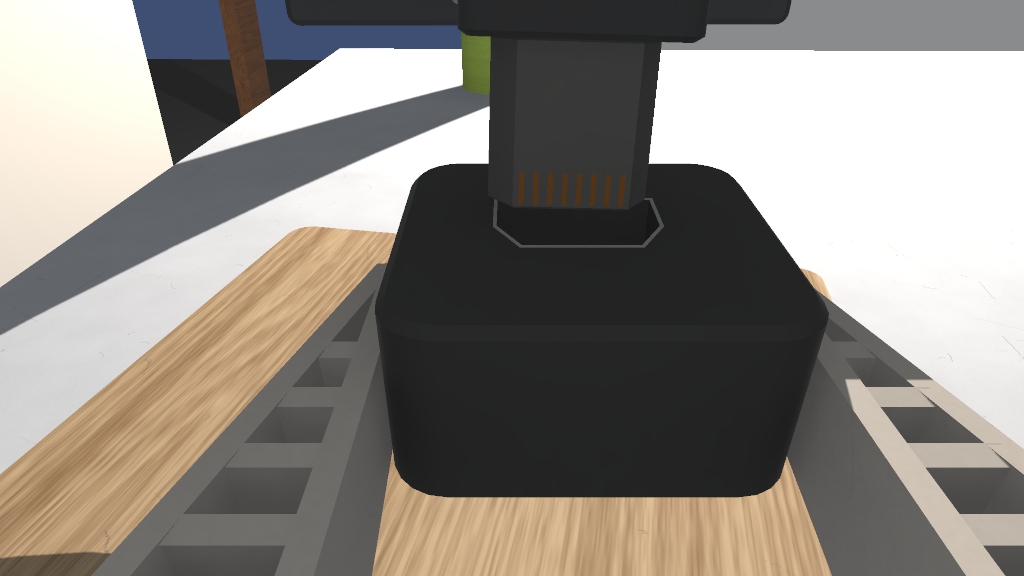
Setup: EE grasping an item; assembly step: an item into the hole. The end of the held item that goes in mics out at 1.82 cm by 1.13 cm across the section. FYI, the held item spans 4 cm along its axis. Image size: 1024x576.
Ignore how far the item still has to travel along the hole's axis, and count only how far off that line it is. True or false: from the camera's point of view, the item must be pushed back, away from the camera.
False

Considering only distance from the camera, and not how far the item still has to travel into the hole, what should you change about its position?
Move it closer to the camera

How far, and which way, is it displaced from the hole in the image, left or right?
2 mm left

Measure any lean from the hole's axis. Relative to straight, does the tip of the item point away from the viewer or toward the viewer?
toward

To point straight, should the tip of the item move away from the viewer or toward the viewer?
away
